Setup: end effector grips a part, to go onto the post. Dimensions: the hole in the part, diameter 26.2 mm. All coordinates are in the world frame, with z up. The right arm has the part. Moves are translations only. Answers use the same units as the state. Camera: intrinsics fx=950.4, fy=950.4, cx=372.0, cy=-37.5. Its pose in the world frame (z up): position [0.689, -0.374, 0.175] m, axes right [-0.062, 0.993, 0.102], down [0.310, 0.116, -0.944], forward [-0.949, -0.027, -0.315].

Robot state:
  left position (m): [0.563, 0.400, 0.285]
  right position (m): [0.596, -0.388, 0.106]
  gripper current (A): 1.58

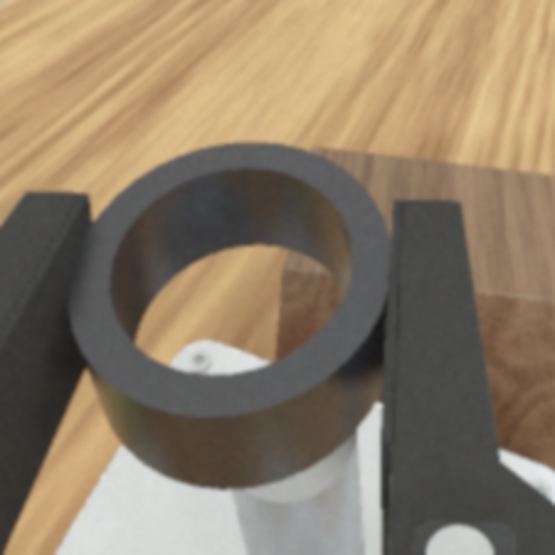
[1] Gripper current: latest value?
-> 1.58 A
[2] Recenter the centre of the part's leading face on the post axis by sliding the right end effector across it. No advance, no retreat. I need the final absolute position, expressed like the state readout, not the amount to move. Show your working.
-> Now at [0.596, -0.388, 0.106]
Move by [0.004, 0.005, -0.001]
x: 0.596 + 0.004 = 0.600
y: -0.388 + 0.005 = -0.383
z: 0.106 - 0.001 = 0.105
So: [0.600, -0.383, 0.105]
